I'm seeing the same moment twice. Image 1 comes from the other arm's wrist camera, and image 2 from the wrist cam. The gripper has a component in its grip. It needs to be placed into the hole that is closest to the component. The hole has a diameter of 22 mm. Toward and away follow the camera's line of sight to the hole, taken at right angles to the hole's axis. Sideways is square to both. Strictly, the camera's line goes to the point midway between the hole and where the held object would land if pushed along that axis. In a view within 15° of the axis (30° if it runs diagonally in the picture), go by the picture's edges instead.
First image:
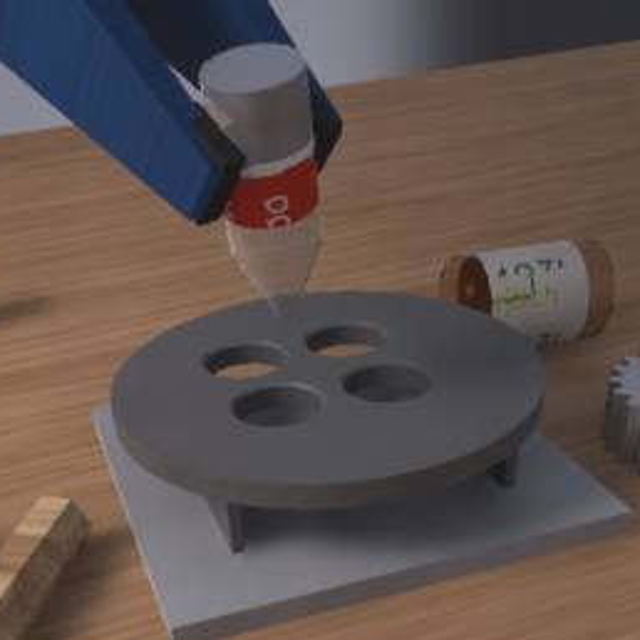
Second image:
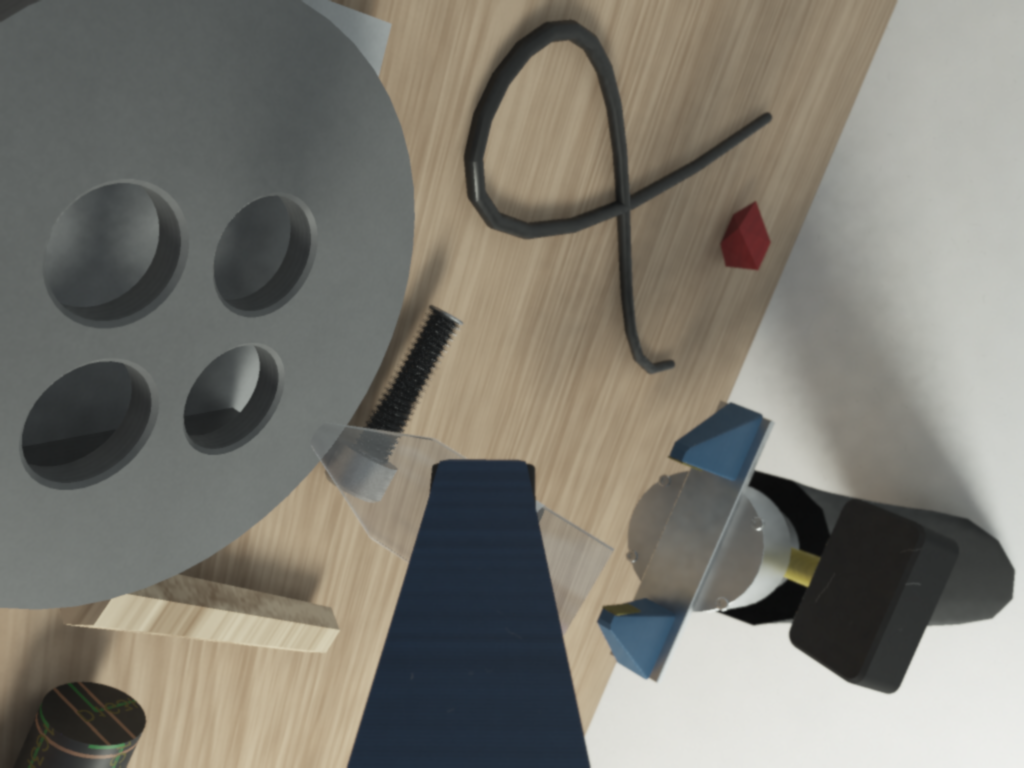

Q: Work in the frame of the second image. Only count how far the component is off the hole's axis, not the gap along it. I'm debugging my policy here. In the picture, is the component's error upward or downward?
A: Upward

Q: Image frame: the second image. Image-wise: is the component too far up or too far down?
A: Too far up

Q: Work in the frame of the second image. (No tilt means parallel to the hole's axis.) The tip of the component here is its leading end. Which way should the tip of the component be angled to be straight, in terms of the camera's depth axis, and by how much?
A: Away from the camera, 13.9°

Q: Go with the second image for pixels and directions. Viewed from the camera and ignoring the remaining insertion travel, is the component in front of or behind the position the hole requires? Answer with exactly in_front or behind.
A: in_front

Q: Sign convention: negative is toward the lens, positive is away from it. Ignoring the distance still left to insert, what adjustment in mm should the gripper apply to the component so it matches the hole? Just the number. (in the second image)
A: 2.8
